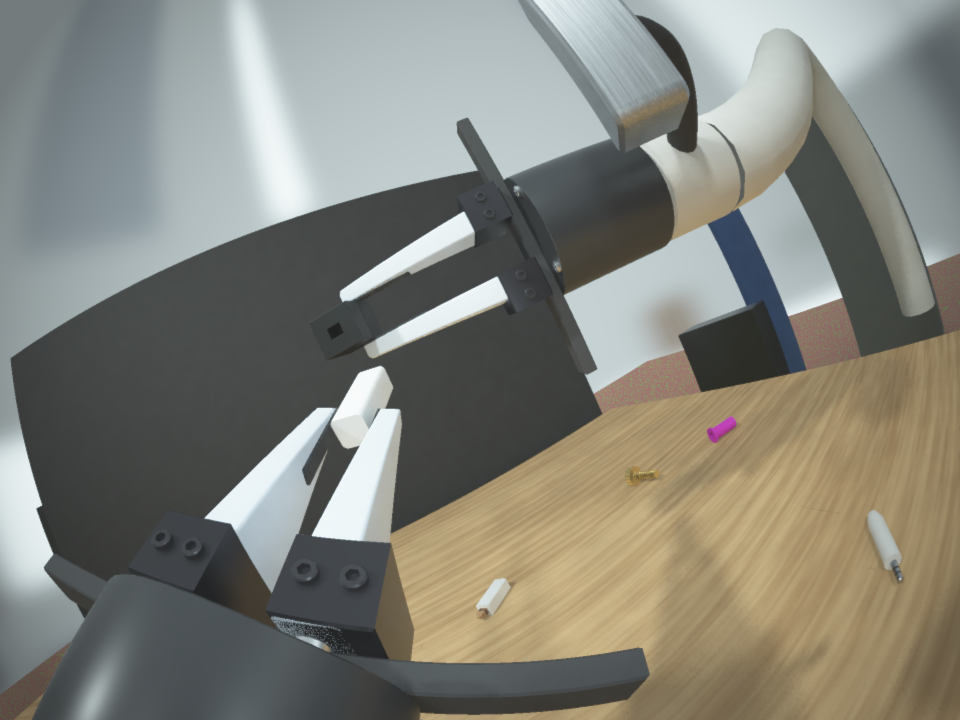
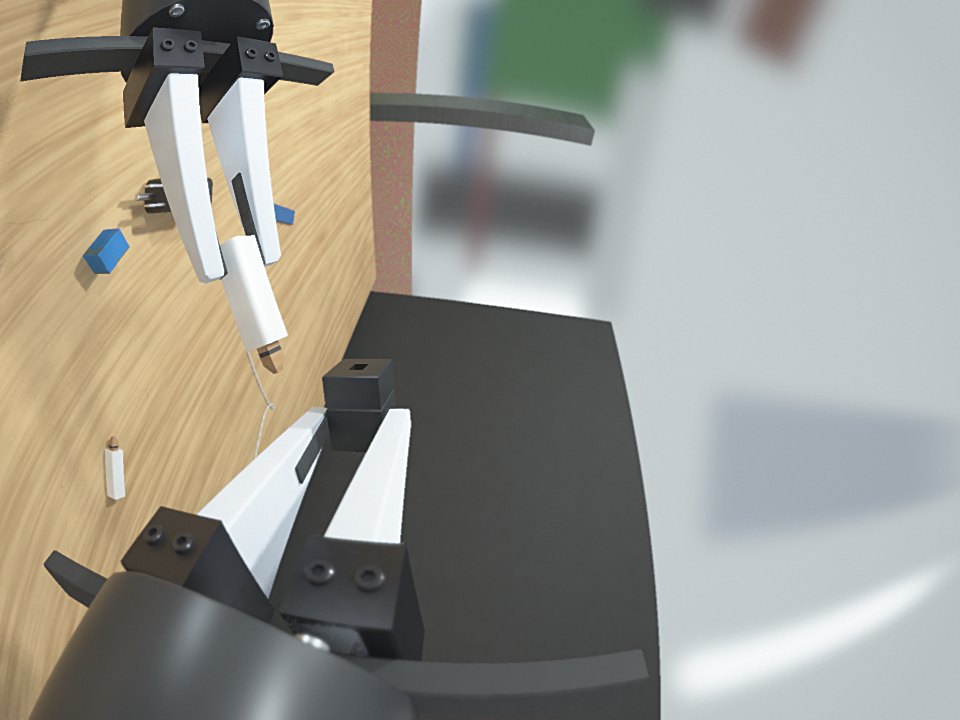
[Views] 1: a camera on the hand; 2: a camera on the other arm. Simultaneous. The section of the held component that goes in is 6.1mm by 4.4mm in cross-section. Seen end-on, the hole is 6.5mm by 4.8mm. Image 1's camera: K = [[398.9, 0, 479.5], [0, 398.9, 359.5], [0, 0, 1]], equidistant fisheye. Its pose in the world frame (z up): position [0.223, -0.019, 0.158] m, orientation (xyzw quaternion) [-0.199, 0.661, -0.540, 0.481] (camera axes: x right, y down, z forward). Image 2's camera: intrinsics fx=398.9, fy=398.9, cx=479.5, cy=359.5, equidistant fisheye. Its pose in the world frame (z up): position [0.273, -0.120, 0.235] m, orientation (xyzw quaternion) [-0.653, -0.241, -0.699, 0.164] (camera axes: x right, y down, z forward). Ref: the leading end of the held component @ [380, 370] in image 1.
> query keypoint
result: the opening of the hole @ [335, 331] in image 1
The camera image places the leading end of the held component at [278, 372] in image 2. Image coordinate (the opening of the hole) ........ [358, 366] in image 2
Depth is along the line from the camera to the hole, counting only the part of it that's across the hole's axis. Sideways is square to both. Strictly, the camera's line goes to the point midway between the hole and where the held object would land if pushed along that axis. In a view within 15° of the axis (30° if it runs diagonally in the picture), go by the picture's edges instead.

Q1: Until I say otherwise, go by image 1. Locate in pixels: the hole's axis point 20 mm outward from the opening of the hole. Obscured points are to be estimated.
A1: [310, 335]
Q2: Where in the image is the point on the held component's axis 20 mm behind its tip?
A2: [368, 396]
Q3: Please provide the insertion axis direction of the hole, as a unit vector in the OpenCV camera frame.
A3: [0.12, -0.14, 0.98]
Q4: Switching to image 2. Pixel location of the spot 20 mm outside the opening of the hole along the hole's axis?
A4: [354, 303]
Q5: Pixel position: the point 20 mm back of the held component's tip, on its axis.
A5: [255, 310]
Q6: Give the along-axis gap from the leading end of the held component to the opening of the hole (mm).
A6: 1
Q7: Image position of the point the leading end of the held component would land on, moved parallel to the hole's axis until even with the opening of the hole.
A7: [278, 376]
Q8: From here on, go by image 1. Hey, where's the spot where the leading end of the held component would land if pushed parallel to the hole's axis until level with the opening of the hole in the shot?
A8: [382, 370]
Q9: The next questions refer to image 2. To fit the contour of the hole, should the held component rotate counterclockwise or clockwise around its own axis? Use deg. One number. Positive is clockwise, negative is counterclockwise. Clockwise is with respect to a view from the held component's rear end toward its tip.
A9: -9
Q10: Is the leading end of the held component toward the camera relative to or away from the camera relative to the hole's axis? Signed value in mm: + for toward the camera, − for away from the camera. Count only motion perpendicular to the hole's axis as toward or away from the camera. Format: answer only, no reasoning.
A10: 1
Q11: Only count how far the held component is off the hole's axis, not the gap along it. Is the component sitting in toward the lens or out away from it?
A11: in
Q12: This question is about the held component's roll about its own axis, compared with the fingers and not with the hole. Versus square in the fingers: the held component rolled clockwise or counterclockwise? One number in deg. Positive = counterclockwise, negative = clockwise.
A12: 18
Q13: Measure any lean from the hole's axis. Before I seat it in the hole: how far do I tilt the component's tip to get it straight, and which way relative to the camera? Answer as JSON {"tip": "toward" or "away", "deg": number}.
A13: {"tip": "away", "deg": 8}
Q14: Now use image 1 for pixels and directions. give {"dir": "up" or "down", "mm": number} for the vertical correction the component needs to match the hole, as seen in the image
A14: {"dir": "up", "mm": 20}
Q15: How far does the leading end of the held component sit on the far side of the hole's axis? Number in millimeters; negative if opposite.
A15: -15
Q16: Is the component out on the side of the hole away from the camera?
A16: No
